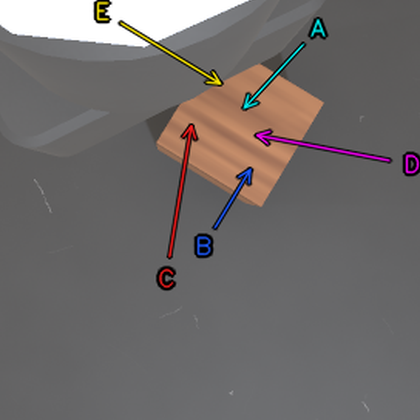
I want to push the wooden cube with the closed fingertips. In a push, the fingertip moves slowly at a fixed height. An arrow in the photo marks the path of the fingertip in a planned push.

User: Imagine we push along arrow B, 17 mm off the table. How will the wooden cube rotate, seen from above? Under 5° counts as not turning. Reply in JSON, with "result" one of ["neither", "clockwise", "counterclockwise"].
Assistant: {"result": "counterclockwise"}
